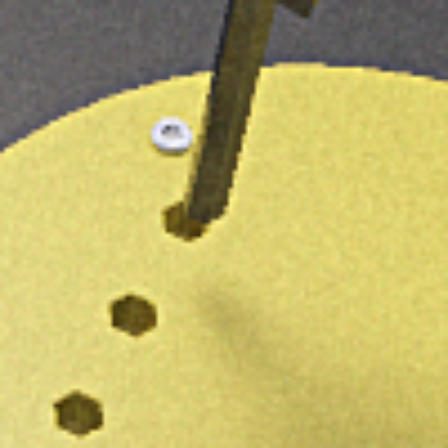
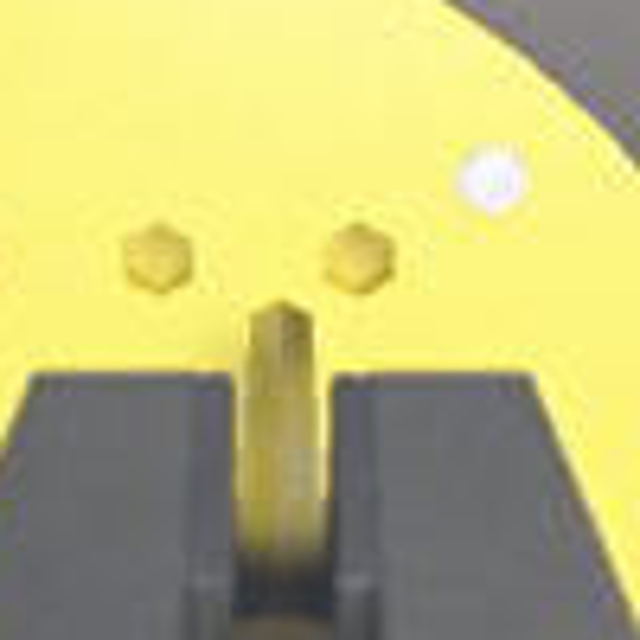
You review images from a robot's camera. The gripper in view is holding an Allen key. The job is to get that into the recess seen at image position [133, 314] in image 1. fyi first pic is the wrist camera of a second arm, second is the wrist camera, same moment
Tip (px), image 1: (204, 208)
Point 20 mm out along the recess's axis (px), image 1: (158, 199)
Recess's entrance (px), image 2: (157, 261)
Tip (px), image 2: (281, 330)
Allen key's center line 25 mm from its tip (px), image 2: (281, 423)
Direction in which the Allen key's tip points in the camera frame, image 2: [0.00, -0.25, 0.97]
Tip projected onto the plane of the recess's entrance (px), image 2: (281, 300)
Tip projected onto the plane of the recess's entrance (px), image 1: (190, 266)
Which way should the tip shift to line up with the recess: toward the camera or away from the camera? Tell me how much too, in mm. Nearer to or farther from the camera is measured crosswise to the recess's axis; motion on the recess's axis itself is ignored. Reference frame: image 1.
Toward, 8 mm
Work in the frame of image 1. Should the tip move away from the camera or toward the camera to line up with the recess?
Toward
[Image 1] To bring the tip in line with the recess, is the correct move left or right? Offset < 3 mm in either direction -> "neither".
Left
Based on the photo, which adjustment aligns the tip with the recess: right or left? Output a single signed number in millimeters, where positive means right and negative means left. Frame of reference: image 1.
-5
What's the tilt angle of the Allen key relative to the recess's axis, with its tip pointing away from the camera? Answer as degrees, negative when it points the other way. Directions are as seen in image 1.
0
